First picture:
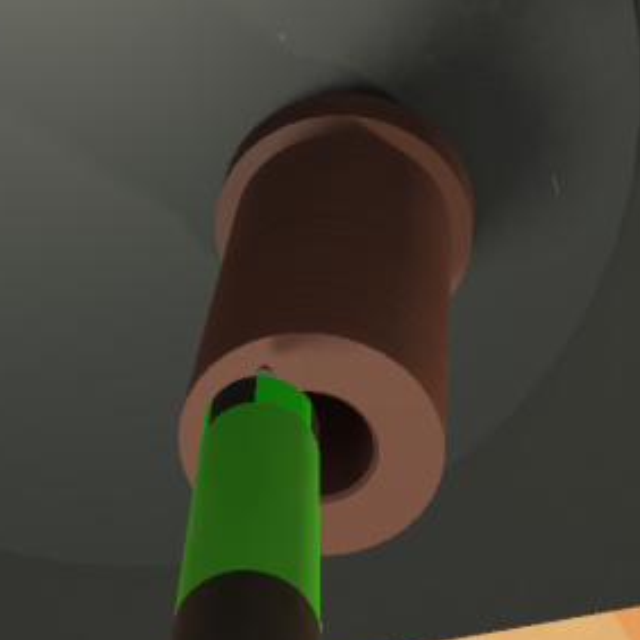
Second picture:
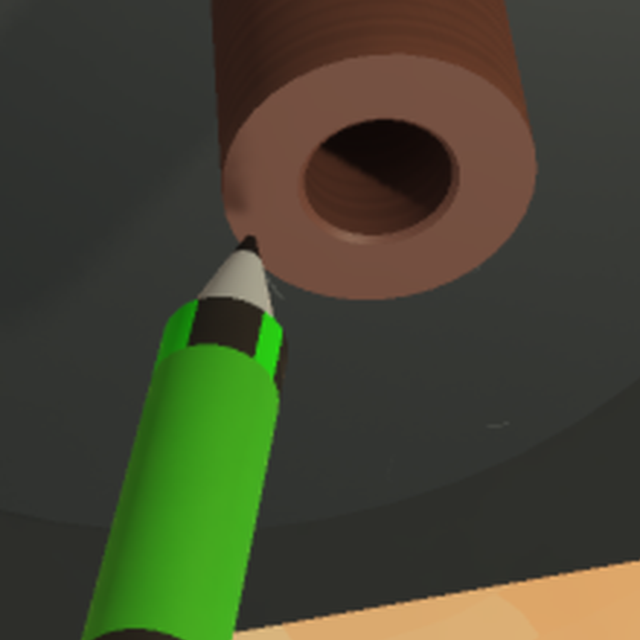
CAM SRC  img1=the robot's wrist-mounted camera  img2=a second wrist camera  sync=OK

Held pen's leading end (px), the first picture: (264, 370)
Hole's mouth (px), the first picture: (310, 448)
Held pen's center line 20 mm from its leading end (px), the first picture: (257, 471)
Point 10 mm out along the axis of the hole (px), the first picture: (299, 519)
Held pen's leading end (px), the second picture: (250, 239)
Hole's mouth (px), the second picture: (378, 183)
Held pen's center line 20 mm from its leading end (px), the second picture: (208, 420)
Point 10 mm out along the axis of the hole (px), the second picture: (391, 278)
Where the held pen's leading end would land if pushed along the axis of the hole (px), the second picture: (248, 216)
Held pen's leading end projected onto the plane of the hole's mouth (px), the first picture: (268, 354)
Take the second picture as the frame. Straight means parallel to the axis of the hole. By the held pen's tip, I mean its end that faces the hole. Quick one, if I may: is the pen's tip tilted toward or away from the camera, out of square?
Away
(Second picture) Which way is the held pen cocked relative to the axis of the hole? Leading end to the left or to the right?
Right
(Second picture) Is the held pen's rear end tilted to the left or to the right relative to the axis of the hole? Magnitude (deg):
Left, 10°
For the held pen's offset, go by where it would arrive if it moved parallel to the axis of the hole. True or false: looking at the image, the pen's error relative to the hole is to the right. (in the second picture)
False
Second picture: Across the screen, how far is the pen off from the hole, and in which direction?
9 mm to the left
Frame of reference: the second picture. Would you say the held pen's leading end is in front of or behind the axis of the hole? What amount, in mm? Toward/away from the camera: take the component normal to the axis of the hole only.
Behind, 2 mm
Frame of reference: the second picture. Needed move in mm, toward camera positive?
2 mm
